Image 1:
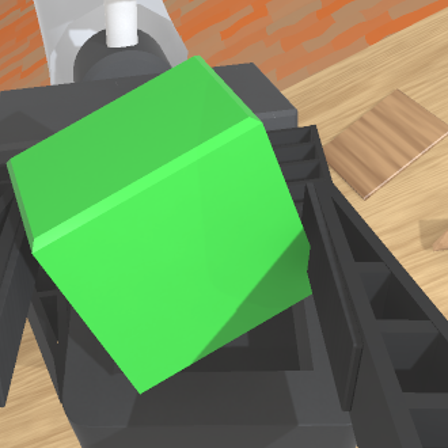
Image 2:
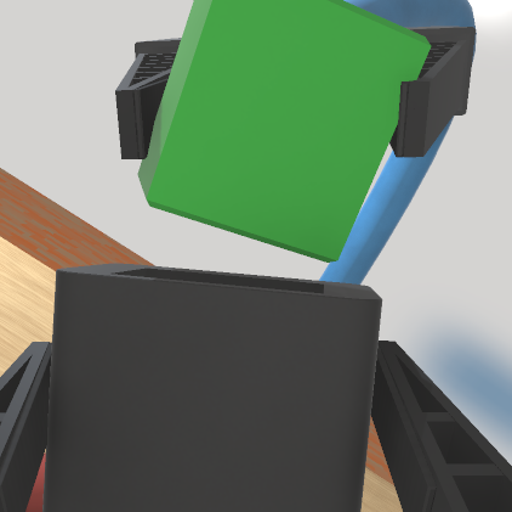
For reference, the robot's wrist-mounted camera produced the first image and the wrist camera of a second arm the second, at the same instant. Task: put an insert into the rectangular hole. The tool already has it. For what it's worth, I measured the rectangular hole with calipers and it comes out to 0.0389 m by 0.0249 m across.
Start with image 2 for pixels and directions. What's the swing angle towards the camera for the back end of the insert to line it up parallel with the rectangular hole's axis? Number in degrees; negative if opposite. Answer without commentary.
-11

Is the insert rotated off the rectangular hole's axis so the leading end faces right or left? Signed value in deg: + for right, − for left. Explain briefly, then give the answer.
Leading end at (230, 221)
30 mm back along its center line: (286, 70)
If it were straight, that would be at (242, 66)
The difference has a component of 43.2 px right
At about 5.26 px/mm, that's 43.2 / 5.26 = 8.2 mm
Its back end leans asin(8.2 / 30) = 16° that way, so its leading end points left
Answer: -16

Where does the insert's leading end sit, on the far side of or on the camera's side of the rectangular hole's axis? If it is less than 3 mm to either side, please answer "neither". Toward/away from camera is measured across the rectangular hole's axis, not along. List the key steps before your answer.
Image 2: leading end at (230, 221), rectangular hole at (223, 279)
Image 1: leading end at (209, 296), rectangular hole at (209, 312)
Let g be the gap along the axis, d the offset away from image 2's camera, and s the offset to the right in image 2
s ≈ 0.4 mm
In image 2 it looks 11.6 mm out along the axis: 1.0 g + 0.07 d = 11.6
In image 1 it looks 3.0 mm out along the axis: 0.45 g - 0.88 d - 0.14 s = 3.0
Solving: g = 11.4 mm, d = 2.4 mm
Answer: neither

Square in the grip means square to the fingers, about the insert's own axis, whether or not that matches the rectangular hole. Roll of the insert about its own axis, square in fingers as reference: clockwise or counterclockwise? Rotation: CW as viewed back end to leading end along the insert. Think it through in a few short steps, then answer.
Across its leading end, its midline runs from (145, 193) to (309, 246)
Square in the fingers, that would run from (148, 188) to (314, 254)
So it's rolled about 22° counterclockwise
Answer: Counterclockwise

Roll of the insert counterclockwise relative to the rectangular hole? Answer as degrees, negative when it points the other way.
+23

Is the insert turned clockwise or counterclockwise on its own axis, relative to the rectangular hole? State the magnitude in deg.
23° counterclockwise
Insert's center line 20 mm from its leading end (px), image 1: (172, 230)
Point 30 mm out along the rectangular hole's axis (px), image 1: (206, 232)
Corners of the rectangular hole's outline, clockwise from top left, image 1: (119, 262), (297, 257), (313, 370), (113, 373)
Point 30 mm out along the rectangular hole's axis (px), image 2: (236, 124)
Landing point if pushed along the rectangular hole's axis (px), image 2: (225, 278)
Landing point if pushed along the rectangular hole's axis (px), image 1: (210, 323)
